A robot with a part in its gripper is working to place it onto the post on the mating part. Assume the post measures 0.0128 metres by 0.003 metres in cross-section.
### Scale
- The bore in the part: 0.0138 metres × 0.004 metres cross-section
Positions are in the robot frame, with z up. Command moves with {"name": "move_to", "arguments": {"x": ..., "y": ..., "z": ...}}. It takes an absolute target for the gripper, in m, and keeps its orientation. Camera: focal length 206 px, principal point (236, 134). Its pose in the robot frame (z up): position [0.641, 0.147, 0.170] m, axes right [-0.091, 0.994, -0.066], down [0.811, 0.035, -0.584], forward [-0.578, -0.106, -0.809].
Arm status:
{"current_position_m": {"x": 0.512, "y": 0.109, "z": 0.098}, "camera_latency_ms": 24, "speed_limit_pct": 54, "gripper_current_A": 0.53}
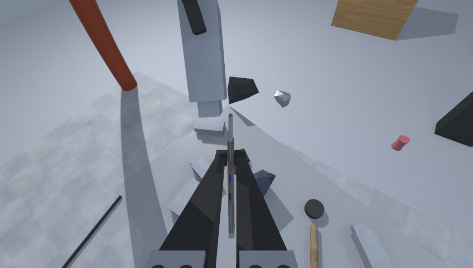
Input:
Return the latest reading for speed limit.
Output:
54%

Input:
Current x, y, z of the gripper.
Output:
{"x": 0.512, "y": 0.109, "z": 0.098}
